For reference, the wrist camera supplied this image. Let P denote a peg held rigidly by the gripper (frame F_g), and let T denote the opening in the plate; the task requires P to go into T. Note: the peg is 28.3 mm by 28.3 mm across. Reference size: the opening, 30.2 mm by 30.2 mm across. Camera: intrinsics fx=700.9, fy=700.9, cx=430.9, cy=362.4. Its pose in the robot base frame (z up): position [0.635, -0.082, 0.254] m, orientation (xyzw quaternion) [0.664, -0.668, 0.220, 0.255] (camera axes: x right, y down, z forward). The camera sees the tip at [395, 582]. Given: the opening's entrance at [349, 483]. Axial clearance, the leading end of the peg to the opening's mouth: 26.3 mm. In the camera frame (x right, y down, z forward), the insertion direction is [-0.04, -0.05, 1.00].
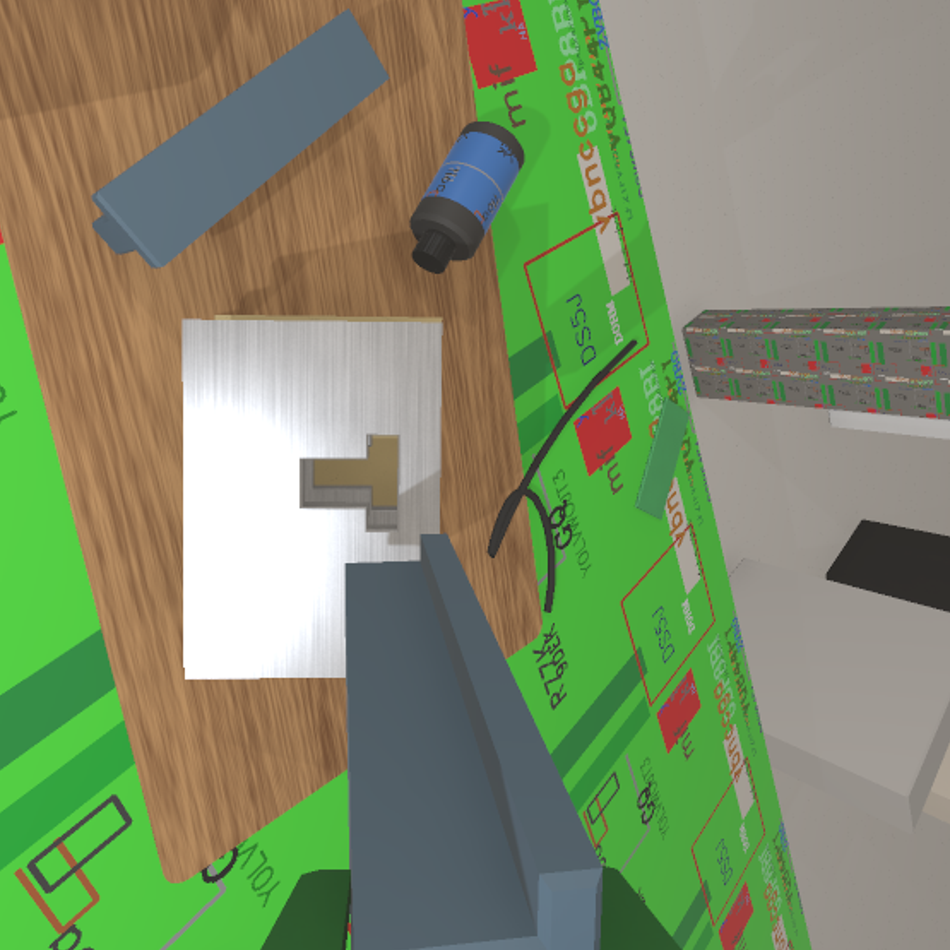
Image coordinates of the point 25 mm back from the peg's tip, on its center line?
[403, 623]
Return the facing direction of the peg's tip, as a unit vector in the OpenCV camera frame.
[-0.13, -0.08, 0.99]
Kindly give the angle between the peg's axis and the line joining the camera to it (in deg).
22.7°
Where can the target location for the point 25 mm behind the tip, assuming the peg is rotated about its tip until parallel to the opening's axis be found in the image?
[394, 619]
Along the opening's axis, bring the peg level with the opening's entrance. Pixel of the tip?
[396, 552]
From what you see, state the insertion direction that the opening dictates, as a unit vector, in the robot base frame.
[0.00, -0.60, -0.80]
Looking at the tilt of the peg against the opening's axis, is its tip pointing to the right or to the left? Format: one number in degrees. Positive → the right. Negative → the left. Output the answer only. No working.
-5.6
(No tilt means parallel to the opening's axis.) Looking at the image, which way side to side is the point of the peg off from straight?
Left
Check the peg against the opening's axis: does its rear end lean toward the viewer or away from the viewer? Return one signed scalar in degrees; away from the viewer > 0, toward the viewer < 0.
1.1
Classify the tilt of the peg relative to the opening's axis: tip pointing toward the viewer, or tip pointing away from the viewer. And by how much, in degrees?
toward, 1.1°
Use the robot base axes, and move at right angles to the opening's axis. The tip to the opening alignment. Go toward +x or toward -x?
+x
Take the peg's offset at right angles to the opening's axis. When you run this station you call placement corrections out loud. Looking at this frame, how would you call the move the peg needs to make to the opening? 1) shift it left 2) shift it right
1
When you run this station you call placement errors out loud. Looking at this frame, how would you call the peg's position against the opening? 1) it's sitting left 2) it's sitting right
2
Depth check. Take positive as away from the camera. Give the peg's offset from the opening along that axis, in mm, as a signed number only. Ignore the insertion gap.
+19.5
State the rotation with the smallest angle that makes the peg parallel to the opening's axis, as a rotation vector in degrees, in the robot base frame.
[-5, 2, -1]
